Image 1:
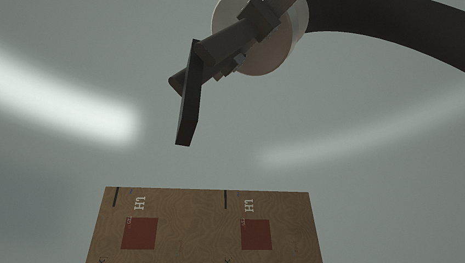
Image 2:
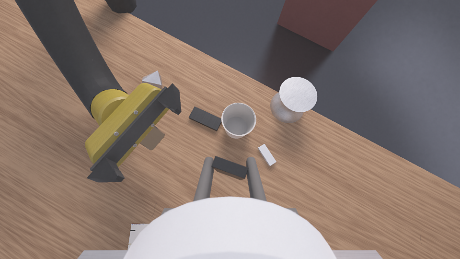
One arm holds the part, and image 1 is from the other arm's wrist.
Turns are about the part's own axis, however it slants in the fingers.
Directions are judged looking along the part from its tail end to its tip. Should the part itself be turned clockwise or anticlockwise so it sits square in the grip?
anticlockwise
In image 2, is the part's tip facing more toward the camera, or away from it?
away
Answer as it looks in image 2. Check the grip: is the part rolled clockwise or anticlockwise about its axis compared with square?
clockwise
